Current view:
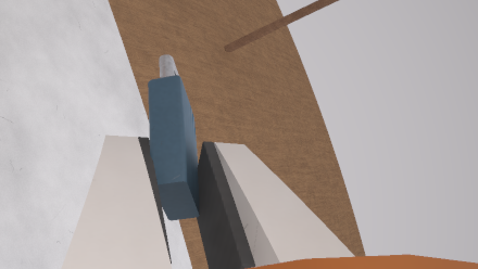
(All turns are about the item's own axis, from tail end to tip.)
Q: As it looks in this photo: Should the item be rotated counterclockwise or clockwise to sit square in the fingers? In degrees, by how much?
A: Clockwise, 23.8°
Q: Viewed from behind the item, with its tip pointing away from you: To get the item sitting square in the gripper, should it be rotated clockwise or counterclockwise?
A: Clockwise
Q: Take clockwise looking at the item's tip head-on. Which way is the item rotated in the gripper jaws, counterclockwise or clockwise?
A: Clockwise
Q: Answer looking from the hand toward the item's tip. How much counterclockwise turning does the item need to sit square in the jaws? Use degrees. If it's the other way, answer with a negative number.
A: -23.8
